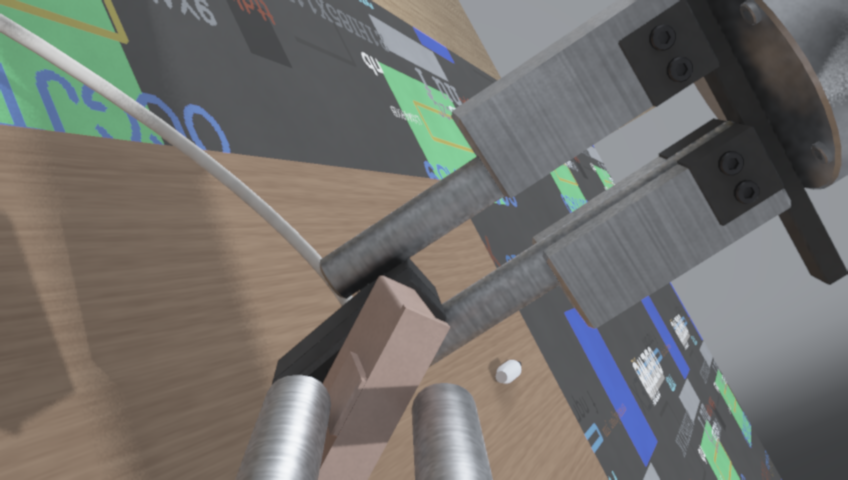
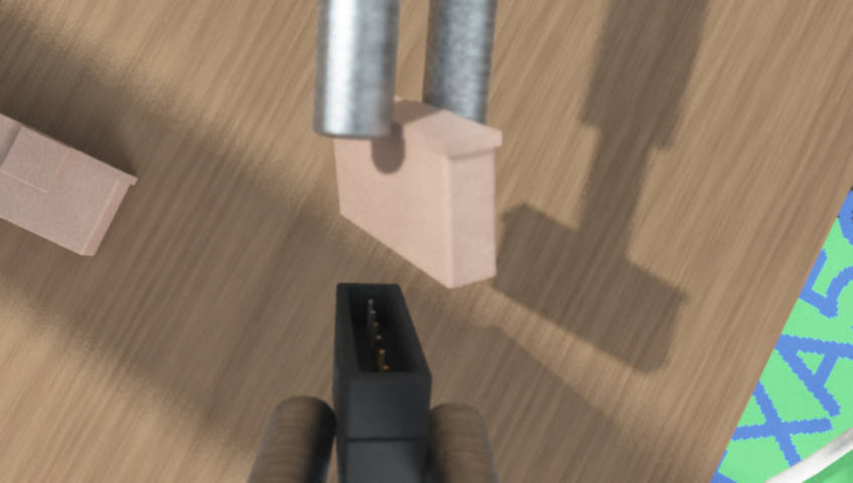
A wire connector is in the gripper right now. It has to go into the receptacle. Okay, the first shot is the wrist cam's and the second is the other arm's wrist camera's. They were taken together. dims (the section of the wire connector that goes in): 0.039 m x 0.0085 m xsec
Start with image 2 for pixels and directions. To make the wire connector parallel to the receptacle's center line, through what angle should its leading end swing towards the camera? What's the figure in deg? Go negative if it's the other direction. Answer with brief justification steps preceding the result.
If it were straight, the wire connector would be seen about 75° from end-on
It's seen about 68° from end-on
Its back end leans 75 - 68 = 7° closer to the camera, so its leading end points farther from the camera
Answer: +7
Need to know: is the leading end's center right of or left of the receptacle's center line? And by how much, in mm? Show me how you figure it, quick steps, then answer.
Leading end at [409, 241], receptacle at [377, 322]
Gap along the axis ≈ 15.6 mm
Pushed straight in, it lands at [404, 329]
Its miss has a component of 26.6 px right
Scale that way ≈ 5.78 px/mm
Offset = 26.6 / 5.78 = 4.6 mm
Answer: Right, 4.6 mm
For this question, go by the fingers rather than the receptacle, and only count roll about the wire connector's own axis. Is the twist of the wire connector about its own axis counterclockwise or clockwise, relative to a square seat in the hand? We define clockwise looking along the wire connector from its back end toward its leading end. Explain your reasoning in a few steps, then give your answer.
Across its leading end, its midline runs from [387, 247] to [432, 236]
Square in the fingers, that would run from [394, 250] to [424, 233]
So it's rolled about 24° clockwise
Answer: Clockwise
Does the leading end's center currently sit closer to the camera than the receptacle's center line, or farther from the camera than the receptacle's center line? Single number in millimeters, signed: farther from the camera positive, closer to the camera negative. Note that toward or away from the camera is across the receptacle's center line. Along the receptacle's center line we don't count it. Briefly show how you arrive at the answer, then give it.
Image 2: leading end at [409, 241], receptacle at [377, 322]
Image 1: leading end at [353, 366], receptacle at [356, 360]
Let g be the gap along the axis, d the offset away from image 2's camera, and s the offset to the right in image 2
s ≈ 4.6 mm
In image 2 it looks 13.6 mm out along the axis: 0.93 g + 0.37 d - 0.01 s = 13.6
In image 1 it looks -0.6 mm across the axis (right is positive): -0.83 d - 0.56 s = -0.6
Solving: g = 15.6 mm, d = -2.4 mm
Answer: -2.4
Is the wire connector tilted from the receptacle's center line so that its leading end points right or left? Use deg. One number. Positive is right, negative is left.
+7
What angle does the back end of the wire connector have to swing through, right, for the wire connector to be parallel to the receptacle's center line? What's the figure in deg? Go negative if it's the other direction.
+7
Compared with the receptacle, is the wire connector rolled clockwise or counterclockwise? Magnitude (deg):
Counterclockwise, 21°
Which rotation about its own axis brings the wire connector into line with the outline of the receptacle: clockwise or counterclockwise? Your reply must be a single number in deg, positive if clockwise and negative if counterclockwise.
+21
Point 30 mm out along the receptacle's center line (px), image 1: [357, 422]
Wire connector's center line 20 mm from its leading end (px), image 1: [372, 412]
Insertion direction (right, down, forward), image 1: [-0.09, -0.23, 0.97]
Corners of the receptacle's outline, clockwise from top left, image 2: [345, 285], [391, 285], [419, 372], [358, 372]
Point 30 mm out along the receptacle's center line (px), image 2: [387, 152]
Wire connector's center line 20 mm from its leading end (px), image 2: [403, 123]
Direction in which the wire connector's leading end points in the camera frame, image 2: [0.04, 0.92, 0.38]
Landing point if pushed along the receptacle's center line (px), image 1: [354, 338]
